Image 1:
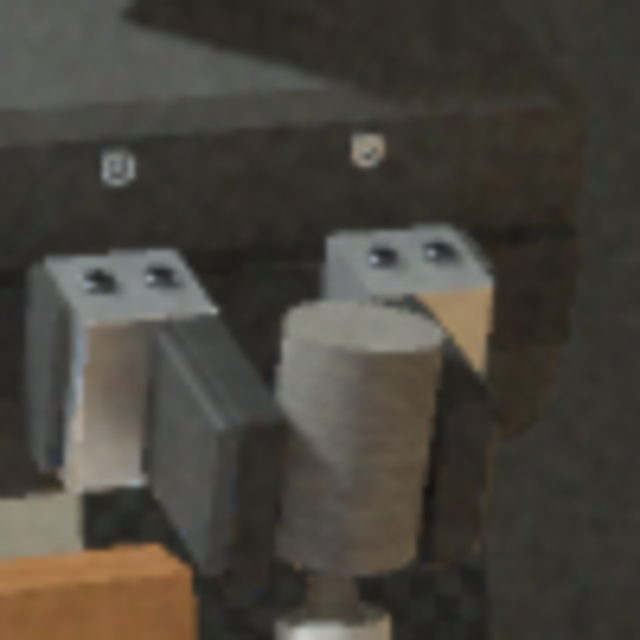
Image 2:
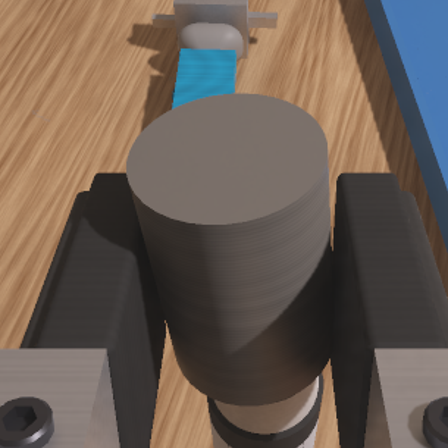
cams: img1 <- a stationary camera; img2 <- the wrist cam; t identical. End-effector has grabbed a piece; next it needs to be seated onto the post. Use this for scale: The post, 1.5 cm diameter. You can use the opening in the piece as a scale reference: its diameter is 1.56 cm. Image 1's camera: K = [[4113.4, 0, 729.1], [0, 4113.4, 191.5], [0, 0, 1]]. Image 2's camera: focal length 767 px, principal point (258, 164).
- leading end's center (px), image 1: (336, 547)
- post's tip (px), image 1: (331, 570)
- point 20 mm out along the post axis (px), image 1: (326, 410)
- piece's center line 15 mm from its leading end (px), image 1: (351, 432)
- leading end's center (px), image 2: (254, 335)
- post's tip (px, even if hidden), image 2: (265, 332)
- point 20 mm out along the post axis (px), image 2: (267, 246)
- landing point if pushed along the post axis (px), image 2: (254, 344)
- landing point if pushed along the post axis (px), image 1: (337, 566)
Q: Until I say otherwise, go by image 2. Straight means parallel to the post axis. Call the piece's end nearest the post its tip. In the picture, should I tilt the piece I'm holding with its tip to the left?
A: Yes
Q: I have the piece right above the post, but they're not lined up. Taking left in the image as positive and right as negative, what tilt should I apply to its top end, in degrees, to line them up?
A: -5.2°
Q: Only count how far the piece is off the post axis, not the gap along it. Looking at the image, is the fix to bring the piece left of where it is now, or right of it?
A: The fix is to bring it right.
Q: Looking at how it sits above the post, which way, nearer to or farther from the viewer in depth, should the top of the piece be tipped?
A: Toward the viewer
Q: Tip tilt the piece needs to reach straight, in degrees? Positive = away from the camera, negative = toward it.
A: +11.0°
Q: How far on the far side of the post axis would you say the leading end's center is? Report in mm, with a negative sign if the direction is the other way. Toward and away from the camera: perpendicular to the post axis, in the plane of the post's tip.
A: -2
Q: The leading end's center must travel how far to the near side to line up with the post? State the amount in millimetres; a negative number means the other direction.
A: -2
